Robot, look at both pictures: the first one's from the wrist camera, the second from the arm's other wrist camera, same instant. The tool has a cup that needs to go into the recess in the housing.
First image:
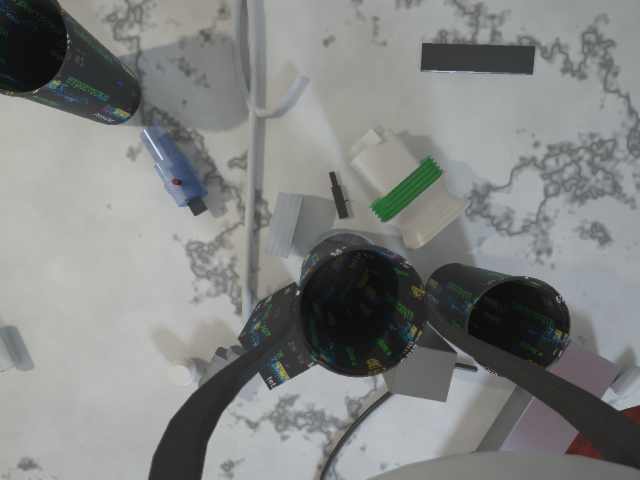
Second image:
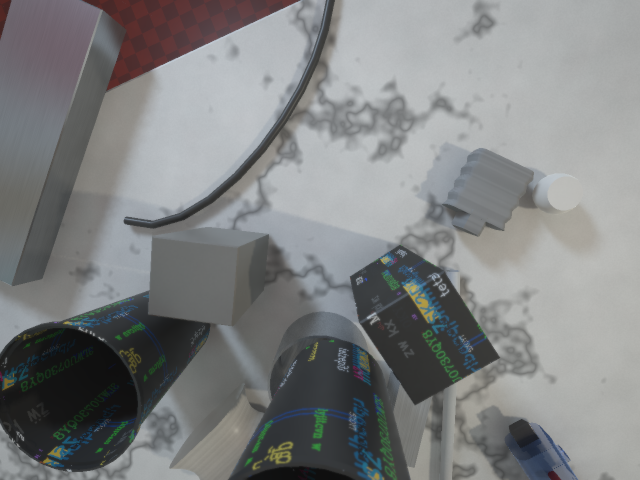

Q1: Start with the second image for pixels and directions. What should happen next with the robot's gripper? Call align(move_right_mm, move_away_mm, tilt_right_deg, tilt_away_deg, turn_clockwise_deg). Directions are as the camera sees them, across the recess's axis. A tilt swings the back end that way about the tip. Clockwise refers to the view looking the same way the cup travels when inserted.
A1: align(-7.3, 3.5, 4, -1, 0)
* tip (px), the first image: (334, 275)
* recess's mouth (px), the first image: (345, 270)
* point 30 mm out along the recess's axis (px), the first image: (350, 279)
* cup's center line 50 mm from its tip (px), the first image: (348, 293)
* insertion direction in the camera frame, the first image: [0.00, -0.10, 0.99]
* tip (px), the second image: (335, 386)
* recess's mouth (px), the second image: (320, 387)
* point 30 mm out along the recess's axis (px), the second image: (317, 427)
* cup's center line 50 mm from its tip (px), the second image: (325, 468)
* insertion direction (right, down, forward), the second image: [0.07, -0.11, 0.99]
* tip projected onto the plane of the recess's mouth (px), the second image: (335, 382)
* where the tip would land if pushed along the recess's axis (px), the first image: (334, 274)
